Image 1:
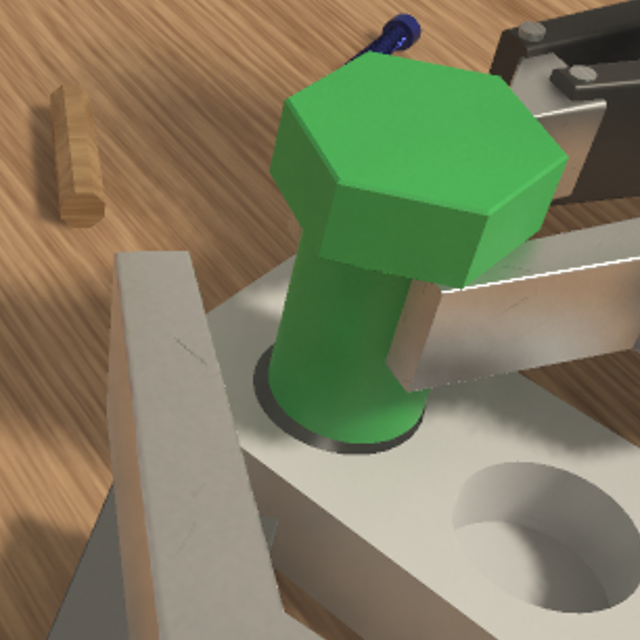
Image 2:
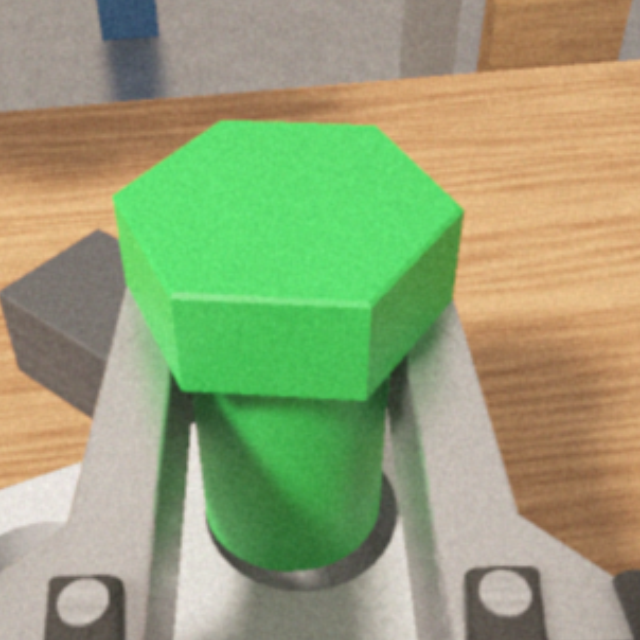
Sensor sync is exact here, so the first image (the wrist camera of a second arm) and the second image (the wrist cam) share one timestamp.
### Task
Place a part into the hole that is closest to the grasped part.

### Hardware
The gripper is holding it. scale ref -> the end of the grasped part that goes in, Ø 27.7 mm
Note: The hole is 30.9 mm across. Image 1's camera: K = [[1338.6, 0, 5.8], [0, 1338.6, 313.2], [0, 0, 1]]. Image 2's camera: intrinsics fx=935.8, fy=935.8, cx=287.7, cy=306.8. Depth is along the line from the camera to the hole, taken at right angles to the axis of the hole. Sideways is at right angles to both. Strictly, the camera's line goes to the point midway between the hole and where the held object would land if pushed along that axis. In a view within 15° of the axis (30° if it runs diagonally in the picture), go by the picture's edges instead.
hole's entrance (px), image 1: (338, 390)
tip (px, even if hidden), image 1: (344, 390)
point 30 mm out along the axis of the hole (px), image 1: (374, 265)
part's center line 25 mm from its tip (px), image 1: (375, 288)
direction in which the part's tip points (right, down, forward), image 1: [-0.03, 0.72, 0.69]
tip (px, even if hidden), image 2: (292, 501)
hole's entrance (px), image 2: (301, 506)
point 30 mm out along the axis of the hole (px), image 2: (301, 374)
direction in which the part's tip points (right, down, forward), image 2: [0.02, 0.75, 0.66]
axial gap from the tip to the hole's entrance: 1.3 mm
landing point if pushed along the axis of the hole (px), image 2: (292, 506)
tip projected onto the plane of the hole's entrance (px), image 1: (342, 395)
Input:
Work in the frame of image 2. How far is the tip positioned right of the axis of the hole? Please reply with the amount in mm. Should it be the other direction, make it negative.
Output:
-1.4
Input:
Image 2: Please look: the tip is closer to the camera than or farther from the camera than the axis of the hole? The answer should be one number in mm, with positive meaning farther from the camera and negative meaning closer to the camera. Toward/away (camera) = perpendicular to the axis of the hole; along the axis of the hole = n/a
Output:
-0.1
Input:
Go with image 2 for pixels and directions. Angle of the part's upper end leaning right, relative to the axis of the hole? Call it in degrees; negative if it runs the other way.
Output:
0
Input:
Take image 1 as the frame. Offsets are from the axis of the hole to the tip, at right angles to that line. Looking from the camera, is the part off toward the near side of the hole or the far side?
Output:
Near side
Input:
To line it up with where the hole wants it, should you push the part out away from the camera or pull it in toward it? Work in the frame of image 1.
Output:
Push out
